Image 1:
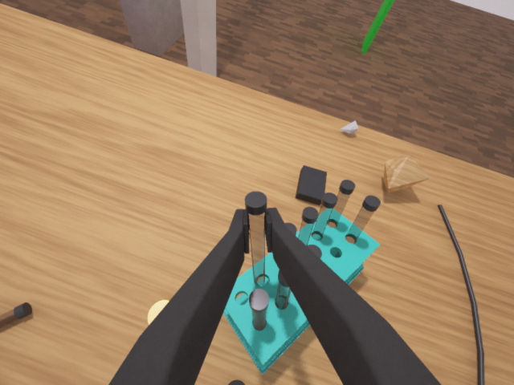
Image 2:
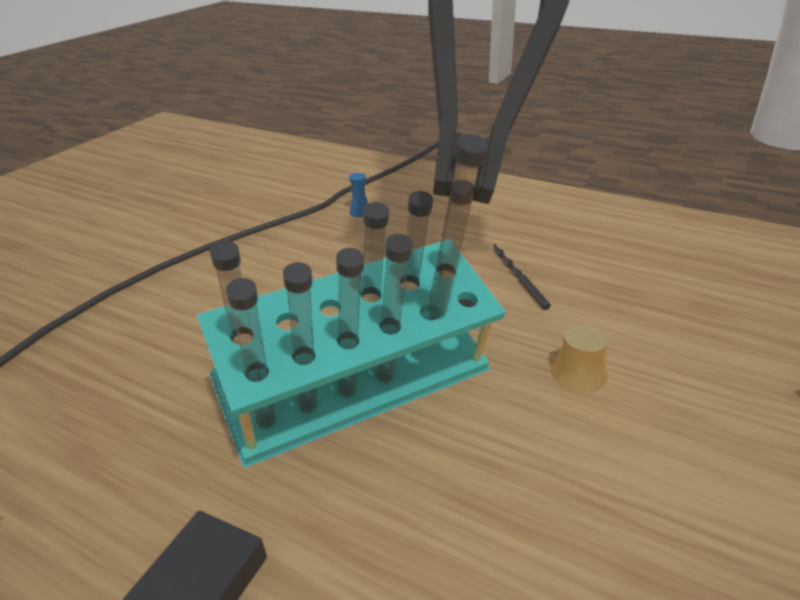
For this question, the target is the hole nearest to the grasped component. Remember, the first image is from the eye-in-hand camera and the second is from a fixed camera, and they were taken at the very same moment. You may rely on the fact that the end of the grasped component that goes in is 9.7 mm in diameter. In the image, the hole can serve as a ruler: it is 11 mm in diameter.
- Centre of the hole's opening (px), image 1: [263, 280]
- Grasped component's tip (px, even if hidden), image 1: [259, 280]
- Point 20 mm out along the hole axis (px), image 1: [263, 270]
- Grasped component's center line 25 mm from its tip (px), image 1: [258, 267]
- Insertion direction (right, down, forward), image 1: [0.01, 0.66, 0.75]
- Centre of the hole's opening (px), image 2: [430, 312]
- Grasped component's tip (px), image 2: [436, 310]
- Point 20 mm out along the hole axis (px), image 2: [434, 286]
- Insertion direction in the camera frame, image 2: [-0.09, 0.65, 0.76]
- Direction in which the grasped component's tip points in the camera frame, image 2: [-0.09, 0.62, 0.78]
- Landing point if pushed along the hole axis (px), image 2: [436, 312]
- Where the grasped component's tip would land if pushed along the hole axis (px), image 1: [259, 281]

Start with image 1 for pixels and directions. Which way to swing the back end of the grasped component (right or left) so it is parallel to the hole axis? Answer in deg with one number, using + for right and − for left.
1

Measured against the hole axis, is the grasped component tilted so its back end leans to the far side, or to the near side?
Far side

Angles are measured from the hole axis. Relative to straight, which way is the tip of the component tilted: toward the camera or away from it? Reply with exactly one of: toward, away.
toward
